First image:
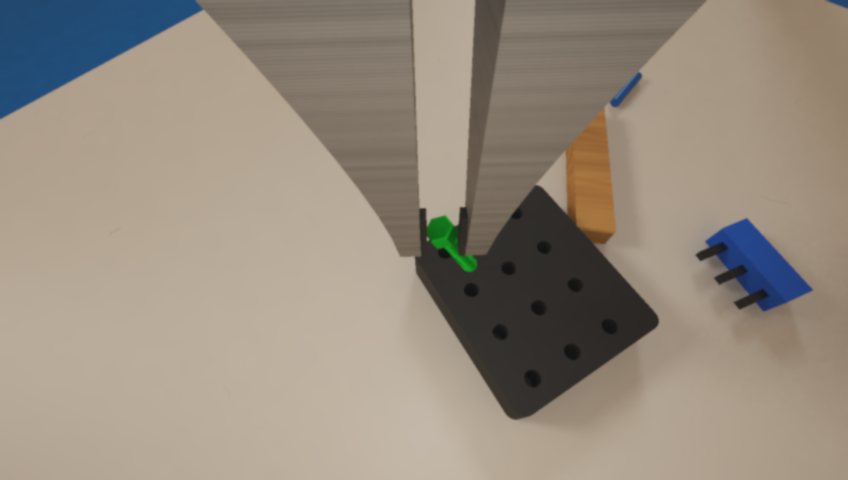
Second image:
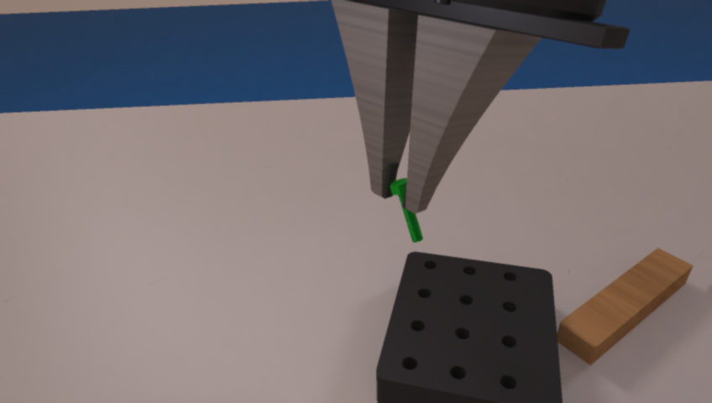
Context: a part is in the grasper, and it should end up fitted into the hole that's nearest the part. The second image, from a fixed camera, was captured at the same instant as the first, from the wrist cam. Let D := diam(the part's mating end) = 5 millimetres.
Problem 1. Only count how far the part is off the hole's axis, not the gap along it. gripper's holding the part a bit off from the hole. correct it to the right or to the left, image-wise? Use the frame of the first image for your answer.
to the right
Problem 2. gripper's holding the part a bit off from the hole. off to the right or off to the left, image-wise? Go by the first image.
to the left
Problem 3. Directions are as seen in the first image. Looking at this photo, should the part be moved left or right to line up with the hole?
It should be moved right.
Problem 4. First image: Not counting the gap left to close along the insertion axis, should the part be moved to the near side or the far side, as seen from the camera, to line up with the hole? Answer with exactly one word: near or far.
far
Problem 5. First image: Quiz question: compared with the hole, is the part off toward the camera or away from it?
Toward it
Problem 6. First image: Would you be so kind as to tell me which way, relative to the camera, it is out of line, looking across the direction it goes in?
Toward the camera
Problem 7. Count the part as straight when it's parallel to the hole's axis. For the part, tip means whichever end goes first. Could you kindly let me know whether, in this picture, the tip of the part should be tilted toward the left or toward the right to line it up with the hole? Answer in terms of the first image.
The tip should be tilted toward the left.
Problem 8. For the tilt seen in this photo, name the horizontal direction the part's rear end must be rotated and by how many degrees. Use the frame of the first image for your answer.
Right, 24°
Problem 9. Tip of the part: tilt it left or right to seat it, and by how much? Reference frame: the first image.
Left by 24°
